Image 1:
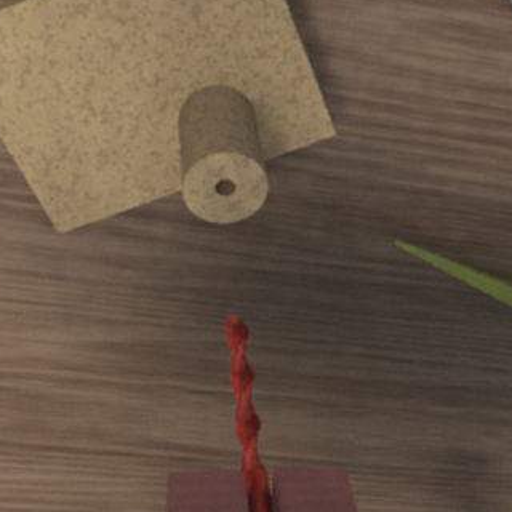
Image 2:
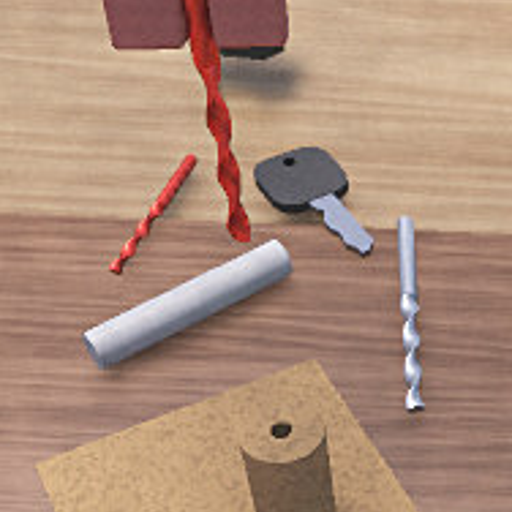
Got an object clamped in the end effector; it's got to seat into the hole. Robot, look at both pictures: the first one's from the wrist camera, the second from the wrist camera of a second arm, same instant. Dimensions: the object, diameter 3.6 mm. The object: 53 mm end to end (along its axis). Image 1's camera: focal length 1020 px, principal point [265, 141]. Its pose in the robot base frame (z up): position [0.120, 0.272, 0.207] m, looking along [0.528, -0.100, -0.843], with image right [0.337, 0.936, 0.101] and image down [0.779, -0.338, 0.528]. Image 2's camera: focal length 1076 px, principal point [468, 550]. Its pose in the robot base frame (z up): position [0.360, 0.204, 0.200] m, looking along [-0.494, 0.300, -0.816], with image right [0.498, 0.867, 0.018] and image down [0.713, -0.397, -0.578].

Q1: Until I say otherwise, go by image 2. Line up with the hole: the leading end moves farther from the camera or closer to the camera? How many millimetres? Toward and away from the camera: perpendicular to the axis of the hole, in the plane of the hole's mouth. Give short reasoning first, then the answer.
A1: Image 2: leading end at [240, 237], hole at [281, 429]
Image 1: leading end at [236, 322], hole at [225, 188]
Let g be the gap along the axis, d the offset away from image 2's camera, and s the offset to the right in image 2
s ≈ -0.8 mm
In image 2 it looks 30.6 mm out along the axis: 0.67 g + 0.74 d = 30.6
In image 1 it looks 20.6 mm out along the axis: 0.57 g - 0.82 d + 0.01 s = 20.6
Solving: g = 41.5 mm, d = 3.7 mm
So: closer, 3.7 mm

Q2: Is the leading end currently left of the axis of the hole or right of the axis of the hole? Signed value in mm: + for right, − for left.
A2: -0.8
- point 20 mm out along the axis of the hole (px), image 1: [233, 254]
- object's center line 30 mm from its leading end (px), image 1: [254, 480]
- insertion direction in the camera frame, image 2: [-0.02, 0.58, 0.82]
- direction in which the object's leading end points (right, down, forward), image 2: [-0.02, 0.58, 0.82]
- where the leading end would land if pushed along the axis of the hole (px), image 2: [274, 416]
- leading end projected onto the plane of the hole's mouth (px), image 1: [219, 173]

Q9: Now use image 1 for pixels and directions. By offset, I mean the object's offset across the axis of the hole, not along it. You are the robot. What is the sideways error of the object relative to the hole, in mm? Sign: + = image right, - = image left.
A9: -0.7 mm

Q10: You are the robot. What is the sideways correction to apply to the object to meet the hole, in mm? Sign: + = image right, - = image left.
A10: +0.7 mm
